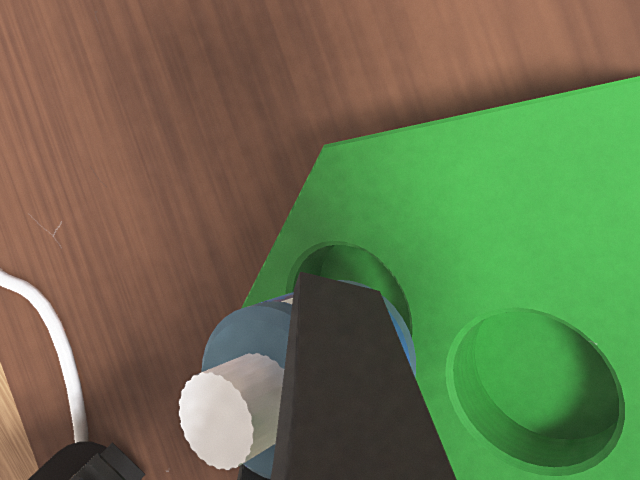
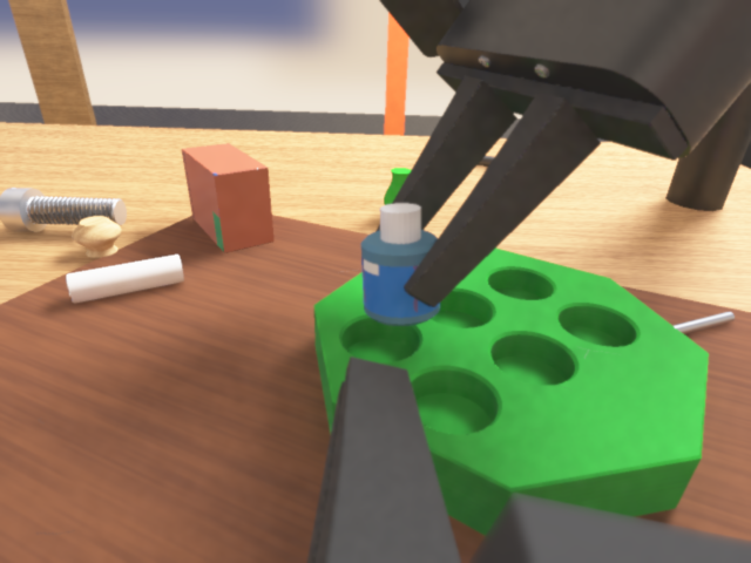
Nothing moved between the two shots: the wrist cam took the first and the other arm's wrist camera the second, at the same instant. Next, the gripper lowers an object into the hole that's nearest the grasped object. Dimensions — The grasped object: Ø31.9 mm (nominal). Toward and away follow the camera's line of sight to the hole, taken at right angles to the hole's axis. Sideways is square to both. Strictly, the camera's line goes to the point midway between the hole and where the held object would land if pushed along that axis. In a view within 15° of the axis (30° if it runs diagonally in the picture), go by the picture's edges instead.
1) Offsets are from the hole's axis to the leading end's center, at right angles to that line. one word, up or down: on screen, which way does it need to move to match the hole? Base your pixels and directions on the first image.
up

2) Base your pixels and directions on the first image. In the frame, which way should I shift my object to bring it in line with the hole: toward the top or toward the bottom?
top

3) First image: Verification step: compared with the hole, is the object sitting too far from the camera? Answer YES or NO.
NO

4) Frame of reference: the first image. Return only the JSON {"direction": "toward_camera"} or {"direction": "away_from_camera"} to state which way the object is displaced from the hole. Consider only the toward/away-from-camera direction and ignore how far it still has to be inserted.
{"direction": "toward_camera"}

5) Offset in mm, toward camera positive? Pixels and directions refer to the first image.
4.9 mm

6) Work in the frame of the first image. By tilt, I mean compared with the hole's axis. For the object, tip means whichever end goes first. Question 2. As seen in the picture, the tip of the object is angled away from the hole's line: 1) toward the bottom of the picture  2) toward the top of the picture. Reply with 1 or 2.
1

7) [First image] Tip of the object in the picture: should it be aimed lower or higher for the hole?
higher

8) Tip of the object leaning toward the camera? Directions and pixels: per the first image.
No

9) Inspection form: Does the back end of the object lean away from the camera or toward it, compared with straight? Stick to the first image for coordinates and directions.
The back end leans 7° toward the camera.
